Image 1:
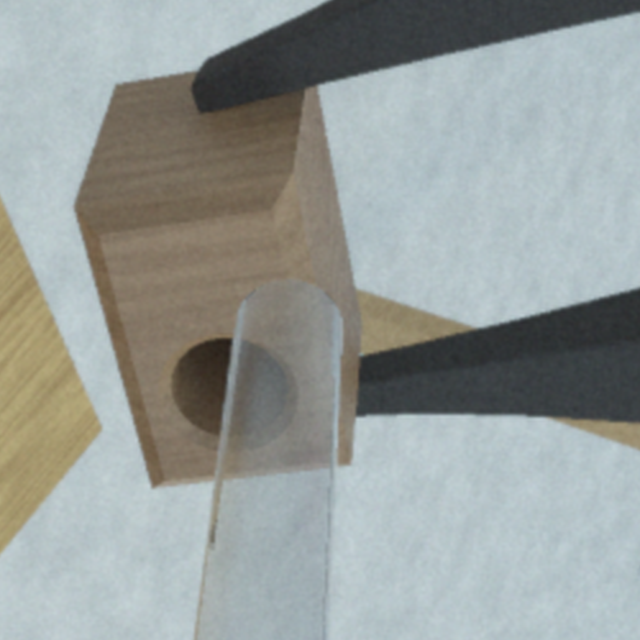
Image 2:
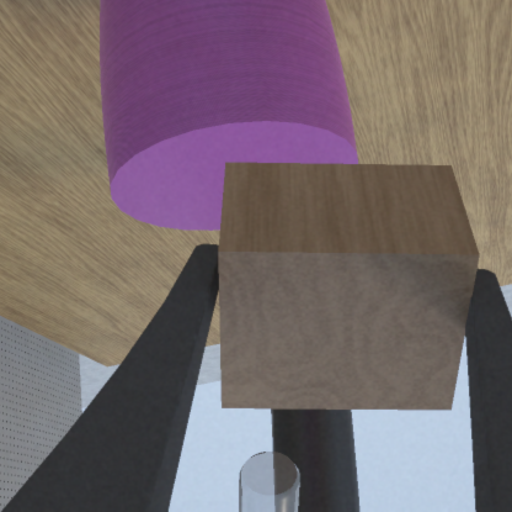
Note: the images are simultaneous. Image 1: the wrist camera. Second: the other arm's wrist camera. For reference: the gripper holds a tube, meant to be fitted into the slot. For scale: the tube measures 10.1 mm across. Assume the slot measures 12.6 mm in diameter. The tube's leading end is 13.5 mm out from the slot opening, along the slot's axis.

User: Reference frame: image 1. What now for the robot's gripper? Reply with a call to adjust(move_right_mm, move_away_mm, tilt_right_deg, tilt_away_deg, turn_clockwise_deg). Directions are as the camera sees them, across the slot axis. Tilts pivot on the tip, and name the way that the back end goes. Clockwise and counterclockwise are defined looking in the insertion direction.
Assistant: adjust(-5.0, 18.0, -1, 1, 0)
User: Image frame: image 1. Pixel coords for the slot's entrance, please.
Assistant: (227, 394)
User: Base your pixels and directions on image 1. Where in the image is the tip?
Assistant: (289, 321)
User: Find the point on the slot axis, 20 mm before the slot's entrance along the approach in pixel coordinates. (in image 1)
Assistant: (208, 504)
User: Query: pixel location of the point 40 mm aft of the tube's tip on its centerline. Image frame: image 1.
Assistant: (266, 575)
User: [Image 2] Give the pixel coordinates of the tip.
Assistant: (269, 472)
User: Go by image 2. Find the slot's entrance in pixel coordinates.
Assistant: (363, 368)
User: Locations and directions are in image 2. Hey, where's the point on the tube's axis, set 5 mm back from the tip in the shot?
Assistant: (268, 493)
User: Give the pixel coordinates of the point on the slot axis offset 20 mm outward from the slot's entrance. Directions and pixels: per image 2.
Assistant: (355, 449)
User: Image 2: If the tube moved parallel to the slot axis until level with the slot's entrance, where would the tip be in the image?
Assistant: (271, 416)
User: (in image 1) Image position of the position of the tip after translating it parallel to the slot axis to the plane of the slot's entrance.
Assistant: (298, 253)
